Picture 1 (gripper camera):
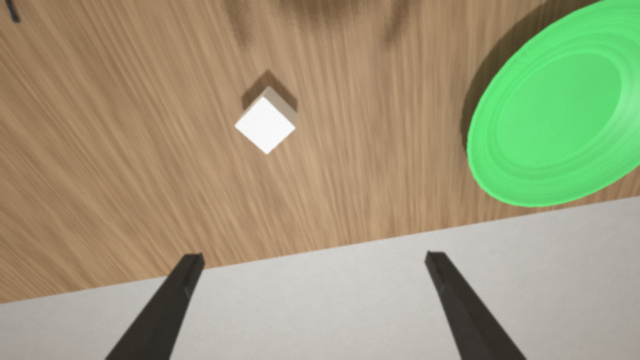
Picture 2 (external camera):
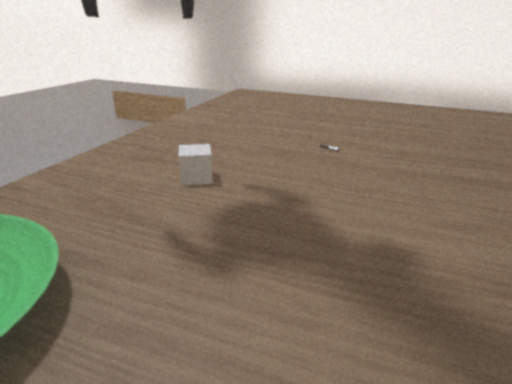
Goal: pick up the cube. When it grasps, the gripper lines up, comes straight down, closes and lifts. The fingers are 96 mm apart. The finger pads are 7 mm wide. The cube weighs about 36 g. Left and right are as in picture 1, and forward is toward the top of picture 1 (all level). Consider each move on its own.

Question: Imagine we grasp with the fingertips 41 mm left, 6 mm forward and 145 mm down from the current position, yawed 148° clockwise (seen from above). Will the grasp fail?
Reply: No

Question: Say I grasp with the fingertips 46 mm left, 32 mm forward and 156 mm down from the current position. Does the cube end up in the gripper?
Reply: No

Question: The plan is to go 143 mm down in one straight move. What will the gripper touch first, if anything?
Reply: The cube

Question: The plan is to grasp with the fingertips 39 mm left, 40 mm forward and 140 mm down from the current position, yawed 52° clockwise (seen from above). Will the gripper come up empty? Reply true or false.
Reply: true

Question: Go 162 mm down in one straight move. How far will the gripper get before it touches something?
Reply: About 129 mm

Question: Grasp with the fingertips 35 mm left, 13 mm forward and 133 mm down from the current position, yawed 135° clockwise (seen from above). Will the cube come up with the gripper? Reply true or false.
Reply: true

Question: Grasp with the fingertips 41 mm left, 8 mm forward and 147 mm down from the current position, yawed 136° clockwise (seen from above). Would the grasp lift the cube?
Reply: Yes

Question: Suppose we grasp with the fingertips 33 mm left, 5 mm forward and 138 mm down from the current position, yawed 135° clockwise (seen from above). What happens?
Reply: It's held firmly, and lifts cleanly.

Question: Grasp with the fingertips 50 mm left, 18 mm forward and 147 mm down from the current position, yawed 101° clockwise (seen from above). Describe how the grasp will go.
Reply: It slips out as the fingers close.

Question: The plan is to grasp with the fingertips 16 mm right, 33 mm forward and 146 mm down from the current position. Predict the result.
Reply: A finger hits the cube on the way in.

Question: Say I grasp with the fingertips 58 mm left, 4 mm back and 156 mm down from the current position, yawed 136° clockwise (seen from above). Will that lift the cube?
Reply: Yes.

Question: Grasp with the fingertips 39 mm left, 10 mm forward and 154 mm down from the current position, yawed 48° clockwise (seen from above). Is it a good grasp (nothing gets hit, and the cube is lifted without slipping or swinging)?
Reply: Yes.
